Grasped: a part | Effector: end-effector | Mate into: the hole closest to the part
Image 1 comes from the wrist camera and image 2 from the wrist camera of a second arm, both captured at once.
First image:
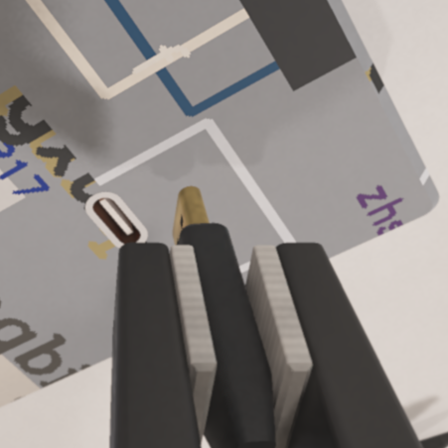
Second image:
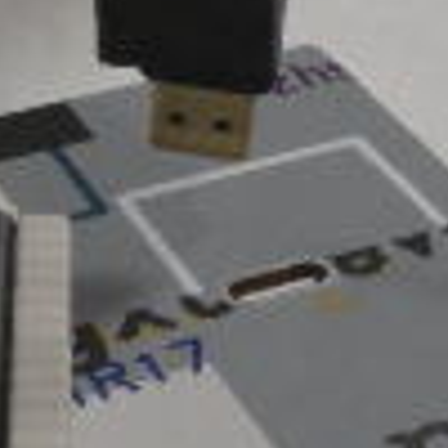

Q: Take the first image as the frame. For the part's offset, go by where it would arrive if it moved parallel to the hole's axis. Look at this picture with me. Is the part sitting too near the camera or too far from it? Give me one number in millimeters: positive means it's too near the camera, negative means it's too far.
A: +6 mm

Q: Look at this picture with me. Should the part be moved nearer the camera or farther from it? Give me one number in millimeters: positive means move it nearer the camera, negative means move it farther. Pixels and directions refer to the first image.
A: -6 mm

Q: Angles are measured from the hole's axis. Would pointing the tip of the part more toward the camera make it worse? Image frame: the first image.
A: Yes

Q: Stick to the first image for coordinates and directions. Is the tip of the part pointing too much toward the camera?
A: Yes

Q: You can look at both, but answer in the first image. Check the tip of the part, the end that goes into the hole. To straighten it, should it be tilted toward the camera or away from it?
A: Away from it

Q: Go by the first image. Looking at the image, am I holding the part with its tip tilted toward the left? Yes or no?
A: Yes

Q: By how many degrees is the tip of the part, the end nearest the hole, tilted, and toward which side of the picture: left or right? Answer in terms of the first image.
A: 2° to the left

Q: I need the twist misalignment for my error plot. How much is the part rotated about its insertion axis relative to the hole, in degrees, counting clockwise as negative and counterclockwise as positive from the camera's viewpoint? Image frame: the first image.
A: -35°

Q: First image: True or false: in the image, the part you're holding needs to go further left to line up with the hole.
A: True

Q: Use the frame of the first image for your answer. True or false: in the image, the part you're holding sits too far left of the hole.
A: False

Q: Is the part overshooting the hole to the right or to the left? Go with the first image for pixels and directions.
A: right
